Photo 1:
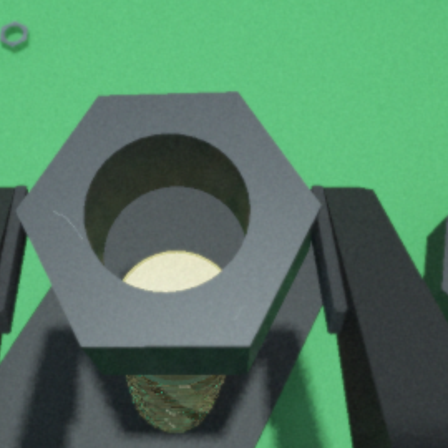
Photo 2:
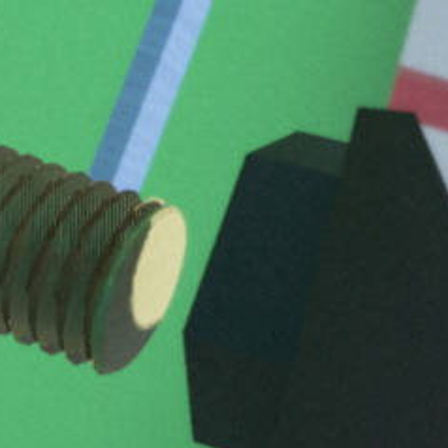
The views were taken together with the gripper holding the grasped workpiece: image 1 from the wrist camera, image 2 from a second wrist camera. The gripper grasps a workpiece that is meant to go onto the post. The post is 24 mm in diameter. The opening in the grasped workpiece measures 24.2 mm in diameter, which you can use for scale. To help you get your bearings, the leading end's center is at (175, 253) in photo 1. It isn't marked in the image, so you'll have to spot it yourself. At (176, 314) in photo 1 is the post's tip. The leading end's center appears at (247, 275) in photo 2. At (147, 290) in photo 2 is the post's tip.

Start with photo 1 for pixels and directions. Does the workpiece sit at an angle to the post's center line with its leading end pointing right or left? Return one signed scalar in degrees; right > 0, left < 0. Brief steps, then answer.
Leading end at (175, 253)
20 mm back along its center line: (166, 208)
If it were straight, that would be at (176, 212)
The difference has a component of 9.7 px left
At about 6.9 px/mm, that's 9.7 / 6.9 = 1.4 mm
Its rear end leans asin(1.4 / 20) = 4° that way, so its leading end points right
Answer: +4

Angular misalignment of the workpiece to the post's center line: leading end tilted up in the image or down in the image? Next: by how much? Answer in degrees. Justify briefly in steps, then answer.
Leading end at (175, 253)
20 mm back along its center line: (166, 208)
If it were straight, that would be at (176, 212)
The difference has a component of 3.9 px up in the image
At about 6.59 px/mm, that's 3.9 / 6.59 = 0.6 mm
Its rear end leans asin(0.6 / 20) = 2° that way, so its leading end points down in the image
Answer: 2 degrees down

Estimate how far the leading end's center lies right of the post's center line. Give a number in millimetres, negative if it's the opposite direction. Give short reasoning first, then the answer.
Leading end at (175, 253), post at (176, 314)
Gap along the axis ≈ 10.9 mm
Pushed straight on, it lands at (174, 271)
Its miss has a component of 1.7 px left
Scale that way ≈ 5.62 px/mm
Offset = 1.7 / 5.62 = 0.3 mm
Answer: -0.3

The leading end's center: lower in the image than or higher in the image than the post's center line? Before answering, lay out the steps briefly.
Leading end at (175, 253), post at (176, 314)
Gap along the axis ≈ 10.9 mm
Pushed straight on, it lands at (174, 271)
Its miss has a component of 43.1 px up in the image
Scale that way ≈ 5.68 px/mm
Offset = 43.1 / 5.68 = 7.6 mm
Answer: higher
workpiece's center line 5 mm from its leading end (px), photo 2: (281, 285)
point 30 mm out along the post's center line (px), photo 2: (361, 369)
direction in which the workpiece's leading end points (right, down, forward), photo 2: [-0.96, -0.23, 0.18]
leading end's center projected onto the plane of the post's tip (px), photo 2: (174, 249)

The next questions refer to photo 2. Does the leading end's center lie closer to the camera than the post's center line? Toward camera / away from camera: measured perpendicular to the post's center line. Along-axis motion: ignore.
no

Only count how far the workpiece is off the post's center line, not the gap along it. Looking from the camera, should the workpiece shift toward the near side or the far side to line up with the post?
Near side
